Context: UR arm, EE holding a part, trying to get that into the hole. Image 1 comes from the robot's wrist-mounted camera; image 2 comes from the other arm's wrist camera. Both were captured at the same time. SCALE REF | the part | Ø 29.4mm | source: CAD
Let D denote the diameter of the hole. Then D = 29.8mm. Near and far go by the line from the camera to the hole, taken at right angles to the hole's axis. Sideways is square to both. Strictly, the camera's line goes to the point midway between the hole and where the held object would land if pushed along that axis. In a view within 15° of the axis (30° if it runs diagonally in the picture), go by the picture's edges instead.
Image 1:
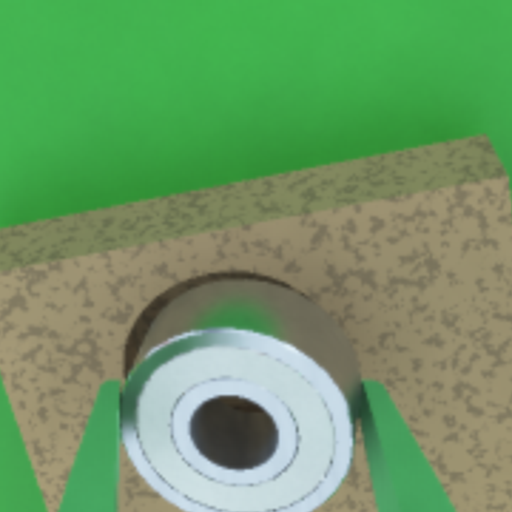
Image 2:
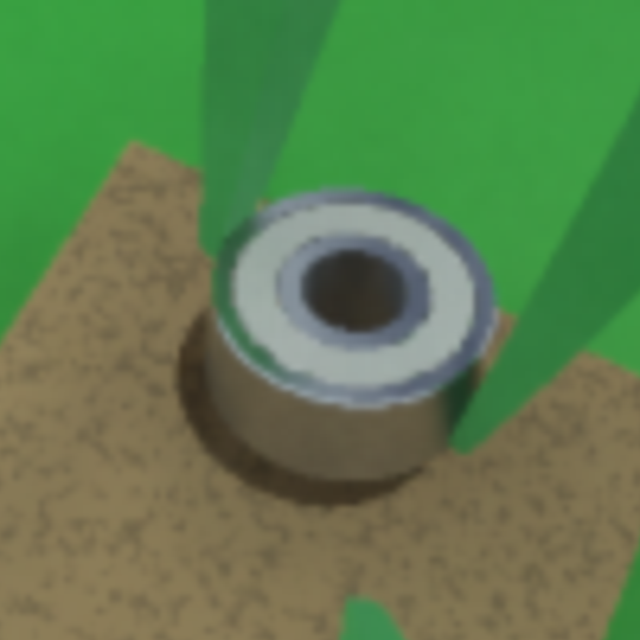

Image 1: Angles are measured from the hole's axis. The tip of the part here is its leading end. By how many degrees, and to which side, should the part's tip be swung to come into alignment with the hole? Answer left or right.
9 degrees, left

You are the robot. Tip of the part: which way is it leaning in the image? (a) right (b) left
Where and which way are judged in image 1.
a

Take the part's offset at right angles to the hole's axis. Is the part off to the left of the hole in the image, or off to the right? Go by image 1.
It's off to the right.

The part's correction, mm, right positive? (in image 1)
-2 mm

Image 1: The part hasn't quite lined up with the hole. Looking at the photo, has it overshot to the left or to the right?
It has overshot to the right.

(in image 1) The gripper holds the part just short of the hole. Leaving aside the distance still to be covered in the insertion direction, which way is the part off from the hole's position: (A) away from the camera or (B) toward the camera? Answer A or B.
B

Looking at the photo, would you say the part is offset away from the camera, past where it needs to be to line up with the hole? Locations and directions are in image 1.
No
